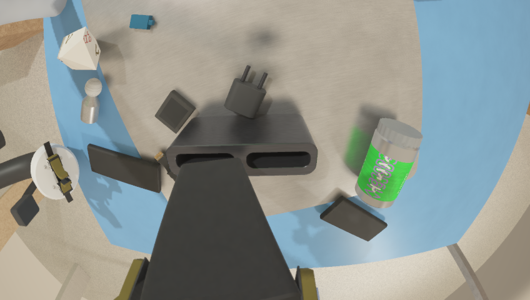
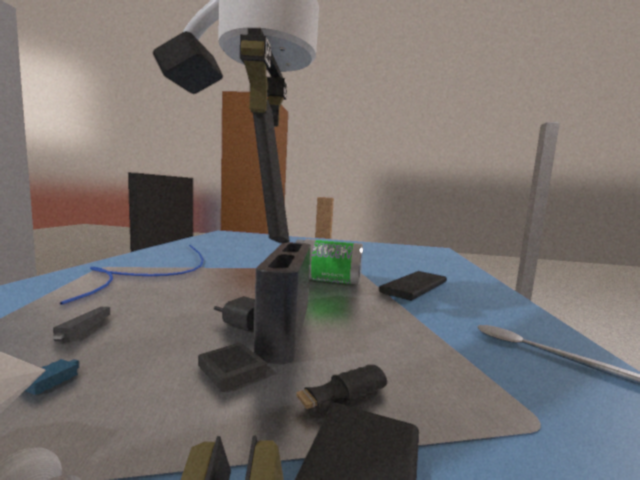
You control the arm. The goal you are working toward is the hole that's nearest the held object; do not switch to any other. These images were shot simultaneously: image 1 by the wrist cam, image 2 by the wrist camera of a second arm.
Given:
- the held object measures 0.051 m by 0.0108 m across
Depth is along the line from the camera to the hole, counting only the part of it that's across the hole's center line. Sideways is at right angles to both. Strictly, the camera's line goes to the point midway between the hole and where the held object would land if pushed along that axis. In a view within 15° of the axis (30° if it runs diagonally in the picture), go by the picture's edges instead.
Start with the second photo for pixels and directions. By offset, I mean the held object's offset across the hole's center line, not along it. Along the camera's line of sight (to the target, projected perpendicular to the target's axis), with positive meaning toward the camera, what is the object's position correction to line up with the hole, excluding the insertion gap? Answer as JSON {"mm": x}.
{"mm": 11.3}
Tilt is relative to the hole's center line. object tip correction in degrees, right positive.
-10
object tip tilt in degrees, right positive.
10
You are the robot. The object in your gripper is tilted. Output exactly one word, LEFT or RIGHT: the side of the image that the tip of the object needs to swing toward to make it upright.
LEFT
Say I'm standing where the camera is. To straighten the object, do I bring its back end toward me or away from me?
Toward
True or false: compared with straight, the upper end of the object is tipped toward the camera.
False
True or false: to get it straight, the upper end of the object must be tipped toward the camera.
True
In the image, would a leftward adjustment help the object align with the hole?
No
